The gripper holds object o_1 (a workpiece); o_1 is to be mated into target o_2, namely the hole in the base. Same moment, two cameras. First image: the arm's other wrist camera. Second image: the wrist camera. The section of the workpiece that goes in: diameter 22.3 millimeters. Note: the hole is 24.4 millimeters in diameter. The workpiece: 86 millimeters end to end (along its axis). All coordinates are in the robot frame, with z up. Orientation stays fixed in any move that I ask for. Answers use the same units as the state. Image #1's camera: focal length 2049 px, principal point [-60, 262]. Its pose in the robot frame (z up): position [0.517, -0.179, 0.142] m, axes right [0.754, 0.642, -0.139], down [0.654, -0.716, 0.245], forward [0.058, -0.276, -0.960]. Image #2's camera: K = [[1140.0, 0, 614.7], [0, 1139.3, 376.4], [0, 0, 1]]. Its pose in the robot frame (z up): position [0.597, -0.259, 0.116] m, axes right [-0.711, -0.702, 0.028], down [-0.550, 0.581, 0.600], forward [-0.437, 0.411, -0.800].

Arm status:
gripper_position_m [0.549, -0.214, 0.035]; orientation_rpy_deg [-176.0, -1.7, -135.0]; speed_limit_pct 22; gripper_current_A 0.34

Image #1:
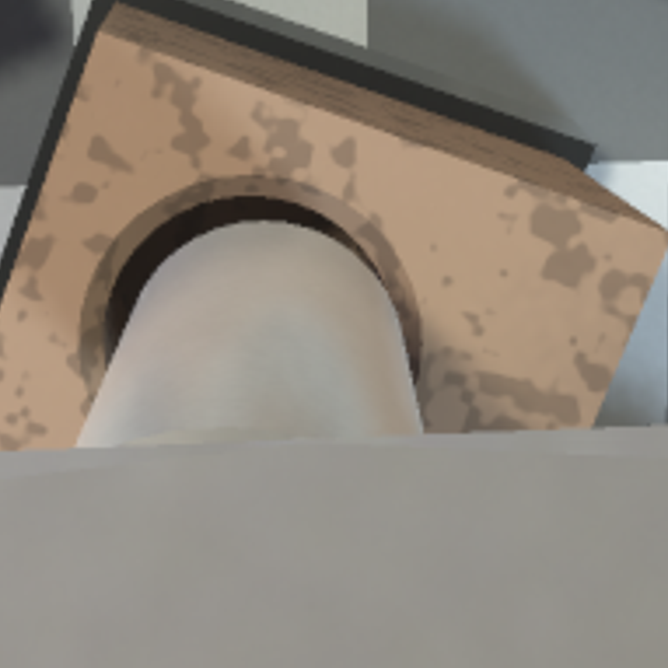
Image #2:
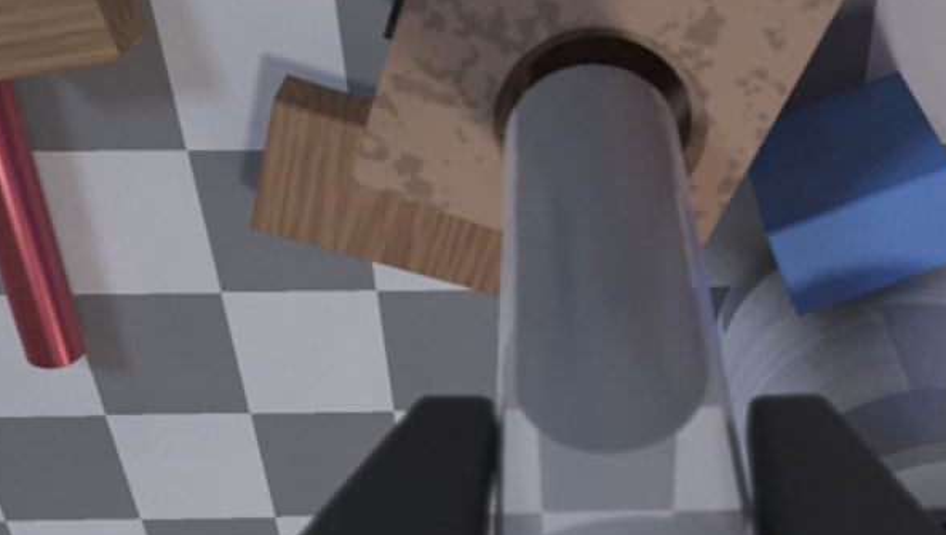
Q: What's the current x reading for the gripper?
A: 0.549 m
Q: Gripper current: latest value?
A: 0.34 A
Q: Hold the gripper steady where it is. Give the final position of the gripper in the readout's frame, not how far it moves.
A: [0.549, -0.214, 0.035]
